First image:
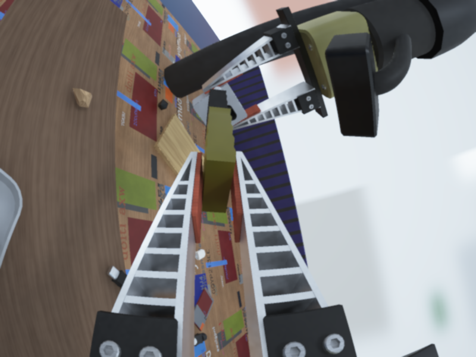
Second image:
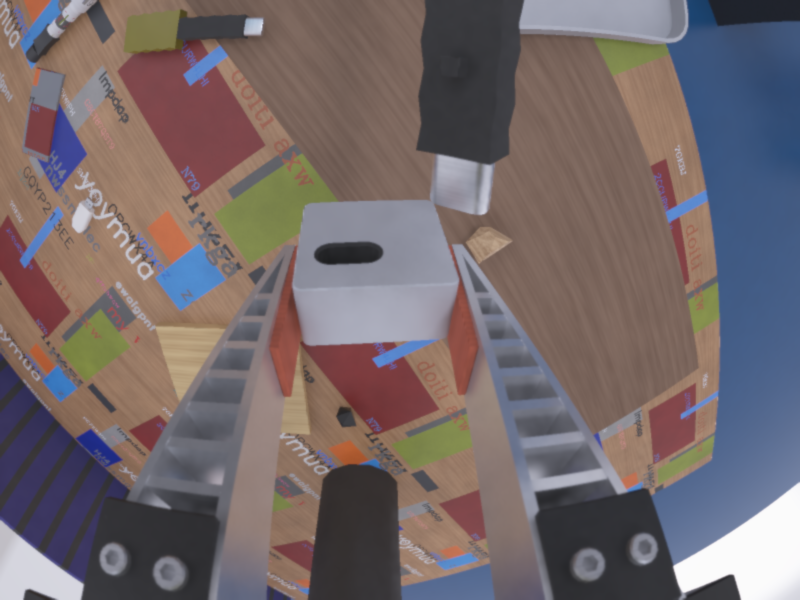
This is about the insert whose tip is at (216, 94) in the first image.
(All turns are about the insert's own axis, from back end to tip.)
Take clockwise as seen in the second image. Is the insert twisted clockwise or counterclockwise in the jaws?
clockwise
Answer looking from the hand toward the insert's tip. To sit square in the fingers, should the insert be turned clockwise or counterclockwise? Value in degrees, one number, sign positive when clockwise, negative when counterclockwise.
-6.4
